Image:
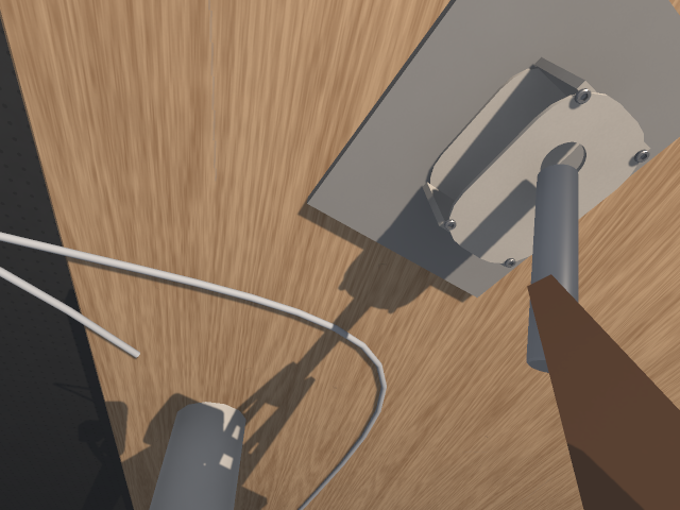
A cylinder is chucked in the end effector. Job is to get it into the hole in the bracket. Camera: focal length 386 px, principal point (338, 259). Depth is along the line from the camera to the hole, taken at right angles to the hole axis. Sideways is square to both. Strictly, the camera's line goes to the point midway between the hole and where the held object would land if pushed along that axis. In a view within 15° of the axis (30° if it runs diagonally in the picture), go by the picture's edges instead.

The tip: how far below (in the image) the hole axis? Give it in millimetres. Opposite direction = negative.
3.8
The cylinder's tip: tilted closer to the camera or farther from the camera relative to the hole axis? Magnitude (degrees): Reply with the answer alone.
Farther, 1°
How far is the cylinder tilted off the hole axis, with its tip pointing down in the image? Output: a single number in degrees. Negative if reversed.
-29
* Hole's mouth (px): (563, 163)
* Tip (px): (557, 175)
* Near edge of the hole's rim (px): (550, 151)
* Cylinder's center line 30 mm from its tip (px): (555, 250)
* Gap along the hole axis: 4.0 mm
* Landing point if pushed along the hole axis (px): (551, 169)
